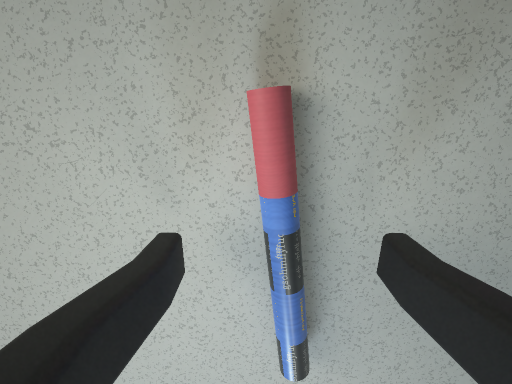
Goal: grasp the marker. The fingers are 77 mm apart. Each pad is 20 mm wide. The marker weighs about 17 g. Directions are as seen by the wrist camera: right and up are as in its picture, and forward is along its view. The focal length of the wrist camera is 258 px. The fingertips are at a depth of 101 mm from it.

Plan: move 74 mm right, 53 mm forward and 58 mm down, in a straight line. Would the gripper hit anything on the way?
Yes

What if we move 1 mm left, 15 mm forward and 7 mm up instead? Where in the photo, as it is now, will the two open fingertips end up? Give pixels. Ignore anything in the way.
(191, 231) and (362, 231)

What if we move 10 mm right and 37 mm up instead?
(209, 161) and (405, 162)

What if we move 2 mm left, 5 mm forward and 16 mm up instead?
(182, 213) and (370, 214)

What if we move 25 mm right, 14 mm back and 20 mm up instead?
(246, 205) and (473, 206)
